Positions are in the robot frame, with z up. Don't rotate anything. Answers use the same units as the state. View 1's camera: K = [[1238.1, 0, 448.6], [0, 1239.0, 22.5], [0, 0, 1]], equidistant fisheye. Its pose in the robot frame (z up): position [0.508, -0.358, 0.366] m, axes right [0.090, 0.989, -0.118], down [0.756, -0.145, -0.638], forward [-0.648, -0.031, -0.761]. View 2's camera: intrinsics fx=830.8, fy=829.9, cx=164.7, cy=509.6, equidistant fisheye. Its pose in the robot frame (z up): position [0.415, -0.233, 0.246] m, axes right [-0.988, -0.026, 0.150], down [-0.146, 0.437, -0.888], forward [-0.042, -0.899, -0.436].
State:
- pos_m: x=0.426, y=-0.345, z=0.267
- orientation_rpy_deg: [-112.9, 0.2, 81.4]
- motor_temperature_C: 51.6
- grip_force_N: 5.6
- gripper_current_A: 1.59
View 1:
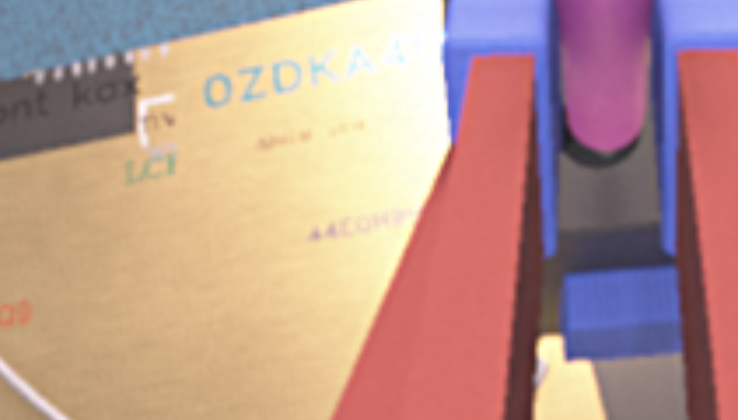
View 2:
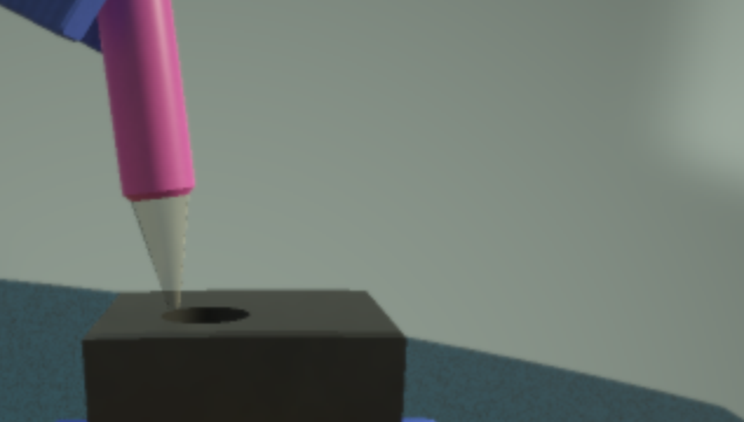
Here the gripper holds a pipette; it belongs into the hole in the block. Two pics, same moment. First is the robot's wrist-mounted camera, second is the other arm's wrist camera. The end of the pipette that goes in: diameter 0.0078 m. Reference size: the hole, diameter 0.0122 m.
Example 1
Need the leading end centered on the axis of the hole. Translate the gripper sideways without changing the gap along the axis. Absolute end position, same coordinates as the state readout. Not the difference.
x=0.422, y=-0.346, z=0.268
